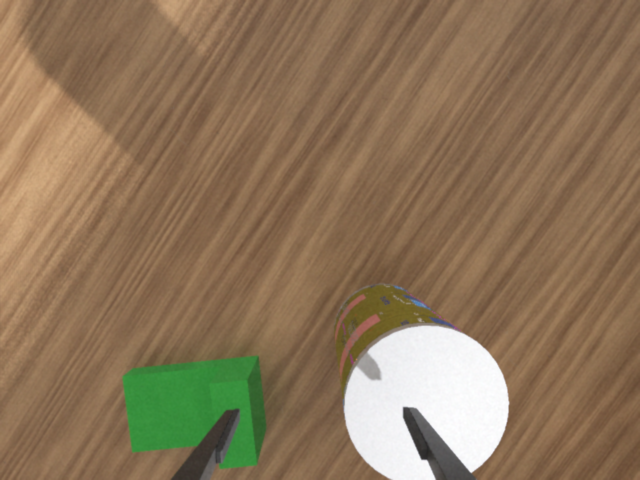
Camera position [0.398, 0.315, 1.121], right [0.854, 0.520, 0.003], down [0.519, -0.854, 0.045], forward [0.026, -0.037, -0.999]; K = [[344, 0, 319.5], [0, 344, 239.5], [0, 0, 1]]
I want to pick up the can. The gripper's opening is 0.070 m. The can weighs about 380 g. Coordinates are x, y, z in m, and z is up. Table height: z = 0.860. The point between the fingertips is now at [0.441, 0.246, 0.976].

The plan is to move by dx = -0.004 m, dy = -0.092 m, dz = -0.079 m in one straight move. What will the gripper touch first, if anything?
The can

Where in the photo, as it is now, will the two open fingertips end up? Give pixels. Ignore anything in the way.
[191, 460] and [296, 459]

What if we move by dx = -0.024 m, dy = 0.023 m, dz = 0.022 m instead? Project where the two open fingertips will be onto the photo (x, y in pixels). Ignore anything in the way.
[202, 361] and [394, 358]

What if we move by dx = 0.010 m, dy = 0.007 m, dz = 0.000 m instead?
[269, 412] and [431, 409]

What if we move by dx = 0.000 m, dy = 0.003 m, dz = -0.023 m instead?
[254, 383] and [394, 381]

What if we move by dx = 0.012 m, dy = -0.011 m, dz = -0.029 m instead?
[262, 411] and [397, 409]
